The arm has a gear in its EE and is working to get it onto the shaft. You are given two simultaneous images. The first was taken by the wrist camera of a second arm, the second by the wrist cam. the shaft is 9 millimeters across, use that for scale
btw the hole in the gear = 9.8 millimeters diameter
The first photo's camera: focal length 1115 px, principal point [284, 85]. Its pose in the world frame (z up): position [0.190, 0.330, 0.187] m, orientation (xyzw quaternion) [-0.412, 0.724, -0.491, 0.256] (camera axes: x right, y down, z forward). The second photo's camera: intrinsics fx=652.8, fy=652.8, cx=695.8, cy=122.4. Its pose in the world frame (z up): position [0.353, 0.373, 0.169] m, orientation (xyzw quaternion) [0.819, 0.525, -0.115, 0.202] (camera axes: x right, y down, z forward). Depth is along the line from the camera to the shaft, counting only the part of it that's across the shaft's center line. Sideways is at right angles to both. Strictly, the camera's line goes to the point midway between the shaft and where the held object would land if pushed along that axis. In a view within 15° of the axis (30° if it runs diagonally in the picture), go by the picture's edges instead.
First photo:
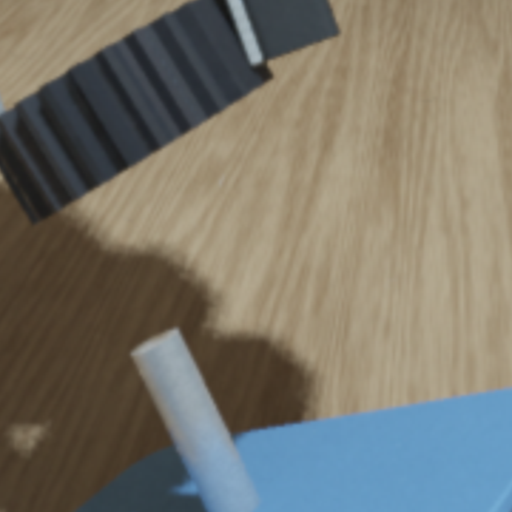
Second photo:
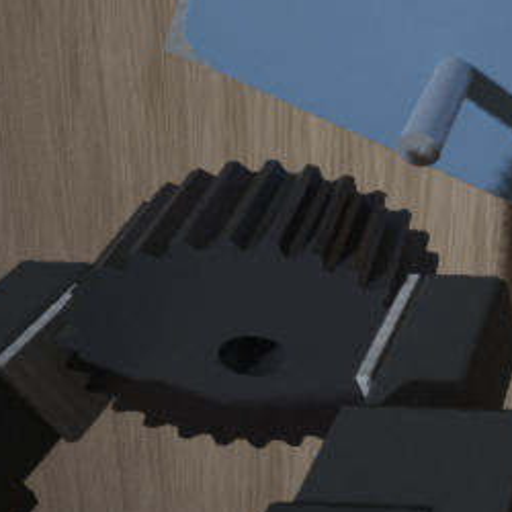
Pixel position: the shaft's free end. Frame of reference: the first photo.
[154, 341]
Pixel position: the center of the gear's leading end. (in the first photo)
[155, 149]
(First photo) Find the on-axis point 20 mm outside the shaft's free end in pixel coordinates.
[104, 238]
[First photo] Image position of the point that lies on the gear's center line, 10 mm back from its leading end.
[125, 101]
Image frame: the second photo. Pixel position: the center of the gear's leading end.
[293, 271]
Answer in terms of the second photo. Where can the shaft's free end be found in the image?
[418, 150]
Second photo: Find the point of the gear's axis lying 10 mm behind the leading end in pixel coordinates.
[273, 315]
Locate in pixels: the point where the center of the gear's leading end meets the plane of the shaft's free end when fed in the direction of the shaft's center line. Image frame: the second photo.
[355, 166]
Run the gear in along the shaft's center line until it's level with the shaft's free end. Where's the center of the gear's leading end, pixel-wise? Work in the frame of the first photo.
[229, 302]
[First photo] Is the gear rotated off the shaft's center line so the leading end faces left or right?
Right
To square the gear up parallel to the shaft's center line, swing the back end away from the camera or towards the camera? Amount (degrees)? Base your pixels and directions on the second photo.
4° away
